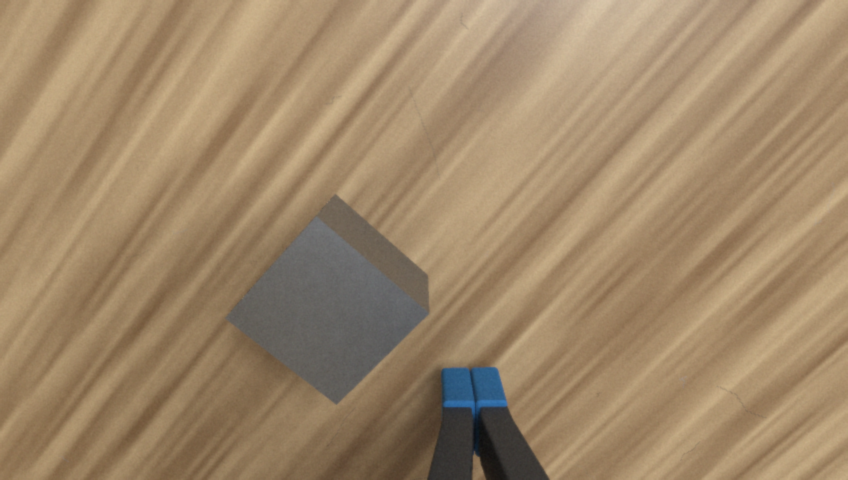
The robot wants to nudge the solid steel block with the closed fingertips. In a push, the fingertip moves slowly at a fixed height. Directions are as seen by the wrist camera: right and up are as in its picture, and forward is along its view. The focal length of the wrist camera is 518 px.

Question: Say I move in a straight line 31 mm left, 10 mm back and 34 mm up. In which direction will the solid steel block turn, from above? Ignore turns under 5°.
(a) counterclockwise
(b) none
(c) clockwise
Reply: a
